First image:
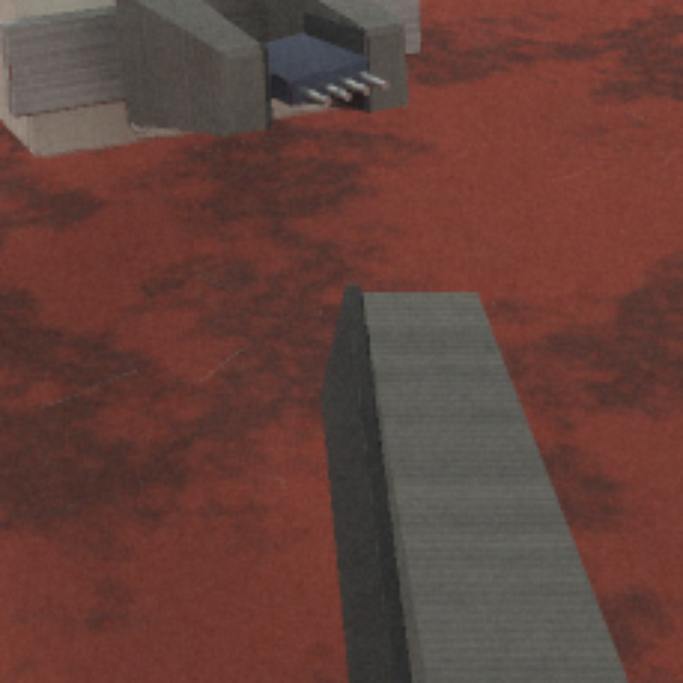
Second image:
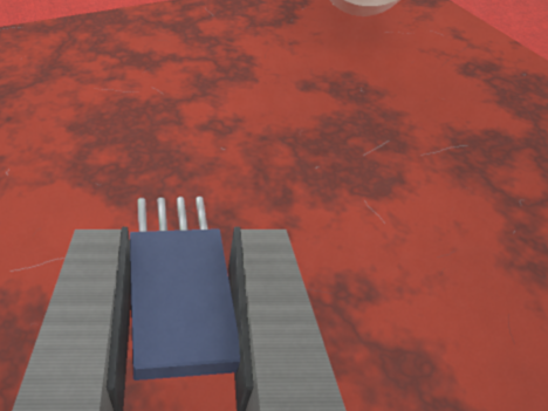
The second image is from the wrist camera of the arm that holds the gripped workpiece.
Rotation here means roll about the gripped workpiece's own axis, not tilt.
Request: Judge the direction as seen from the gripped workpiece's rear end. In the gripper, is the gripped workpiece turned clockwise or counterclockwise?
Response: clockwise
